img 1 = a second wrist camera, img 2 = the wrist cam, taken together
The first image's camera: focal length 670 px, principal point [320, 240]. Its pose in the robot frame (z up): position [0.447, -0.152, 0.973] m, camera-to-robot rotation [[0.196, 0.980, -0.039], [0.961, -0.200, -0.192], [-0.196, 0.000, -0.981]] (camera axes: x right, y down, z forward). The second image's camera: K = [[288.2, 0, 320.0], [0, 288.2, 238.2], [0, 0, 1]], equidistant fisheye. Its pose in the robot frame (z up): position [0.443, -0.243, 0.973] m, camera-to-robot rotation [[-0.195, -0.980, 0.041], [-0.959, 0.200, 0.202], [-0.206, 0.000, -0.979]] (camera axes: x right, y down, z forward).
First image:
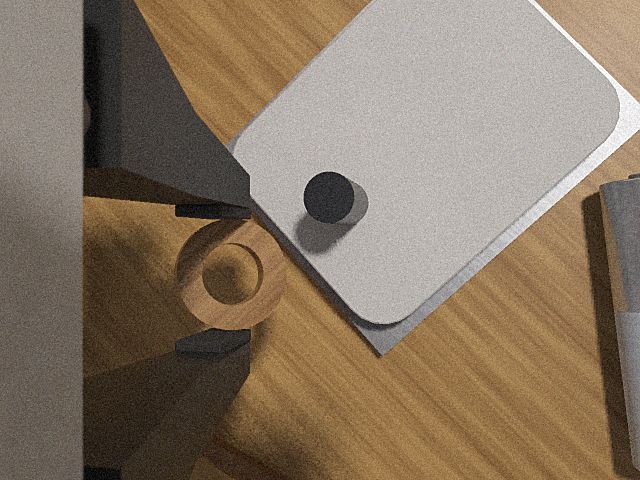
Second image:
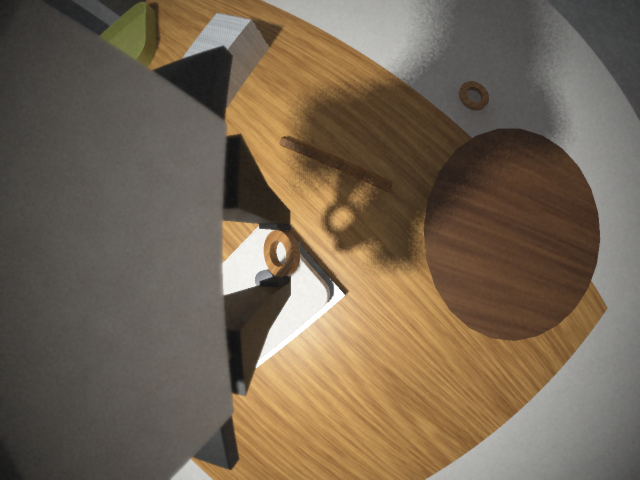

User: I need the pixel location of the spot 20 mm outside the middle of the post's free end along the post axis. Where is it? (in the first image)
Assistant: [309, 190]
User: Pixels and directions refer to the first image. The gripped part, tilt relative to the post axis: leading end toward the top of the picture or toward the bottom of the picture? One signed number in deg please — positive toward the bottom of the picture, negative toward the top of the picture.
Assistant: +4
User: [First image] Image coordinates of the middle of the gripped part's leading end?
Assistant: [228, 274]
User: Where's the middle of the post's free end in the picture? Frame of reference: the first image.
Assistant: [328, 197]
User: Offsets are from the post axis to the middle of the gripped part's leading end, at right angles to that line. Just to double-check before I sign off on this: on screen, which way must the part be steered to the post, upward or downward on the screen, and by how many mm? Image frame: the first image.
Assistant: Upward, 17 mm
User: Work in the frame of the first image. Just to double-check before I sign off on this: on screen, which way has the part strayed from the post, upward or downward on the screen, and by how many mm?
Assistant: Downward, 17 mm
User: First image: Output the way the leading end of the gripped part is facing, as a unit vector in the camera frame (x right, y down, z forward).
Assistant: [-0.33, 0.07, 0.94]
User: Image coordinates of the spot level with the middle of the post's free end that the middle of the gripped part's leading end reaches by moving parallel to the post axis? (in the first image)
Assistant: [252, 271]
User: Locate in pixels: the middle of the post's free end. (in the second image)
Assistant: [264, 280]
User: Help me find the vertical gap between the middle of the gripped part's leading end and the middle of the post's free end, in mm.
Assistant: 16
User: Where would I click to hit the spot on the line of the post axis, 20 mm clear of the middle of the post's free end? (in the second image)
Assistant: [248, 286]
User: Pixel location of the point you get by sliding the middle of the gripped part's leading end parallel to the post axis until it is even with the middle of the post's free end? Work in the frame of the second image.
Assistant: [294, 251]
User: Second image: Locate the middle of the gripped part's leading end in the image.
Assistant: [284, 252]
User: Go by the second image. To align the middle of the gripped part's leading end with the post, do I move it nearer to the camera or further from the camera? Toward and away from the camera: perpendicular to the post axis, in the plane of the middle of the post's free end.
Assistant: Further
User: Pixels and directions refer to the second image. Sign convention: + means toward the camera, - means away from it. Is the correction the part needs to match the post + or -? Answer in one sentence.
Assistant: The correction is -.
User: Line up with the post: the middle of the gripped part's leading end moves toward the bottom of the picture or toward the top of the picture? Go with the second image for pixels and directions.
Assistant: Down
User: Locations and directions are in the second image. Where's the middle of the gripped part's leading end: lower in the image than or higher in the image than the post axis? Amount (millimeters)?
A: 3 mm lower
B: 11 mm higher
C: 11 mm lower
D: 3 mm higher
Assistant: B
